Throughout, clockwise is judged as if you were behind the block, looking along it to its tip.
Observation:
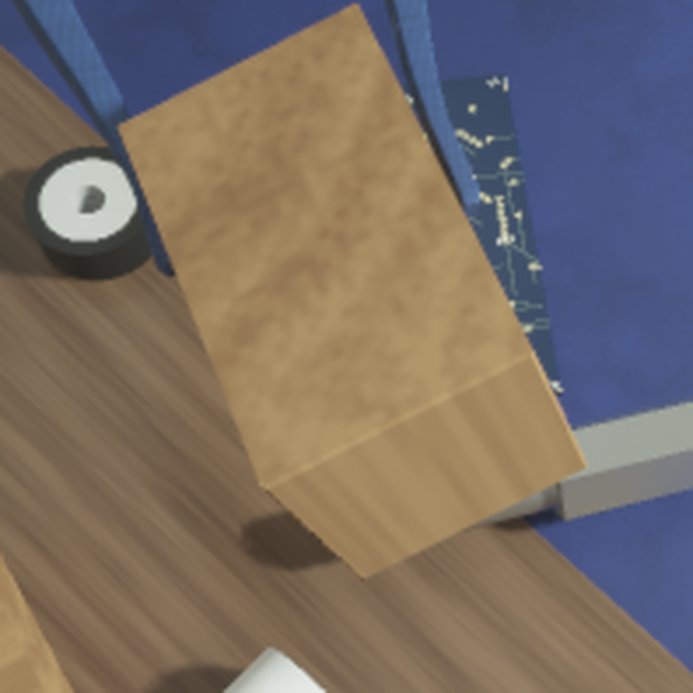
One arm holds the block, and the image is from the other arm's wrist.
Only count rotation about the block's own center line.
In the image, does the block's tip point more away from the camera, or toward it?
Toward
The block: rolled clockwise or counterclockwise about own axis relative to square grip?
Clockwise
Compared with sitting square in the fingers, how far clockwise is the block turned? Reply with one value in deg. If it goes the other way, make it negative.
21
